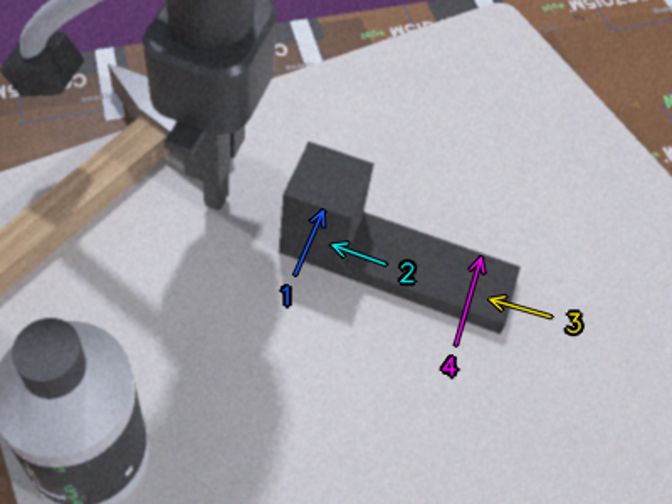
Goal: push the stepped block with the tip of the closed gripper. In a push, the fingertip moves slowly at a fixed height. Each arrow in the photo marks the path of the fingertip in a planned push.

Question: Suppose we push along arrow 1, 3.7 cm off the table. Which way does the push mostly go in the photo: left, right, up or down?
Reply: up

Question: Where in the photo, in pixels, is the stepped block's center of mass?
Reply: (360, 230)

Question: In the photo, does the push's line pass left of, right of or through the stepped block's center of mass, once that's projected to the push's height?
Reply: Left of it

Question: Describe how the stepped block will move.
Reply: It slides, and turns clockwise by about 15° (seen from above).
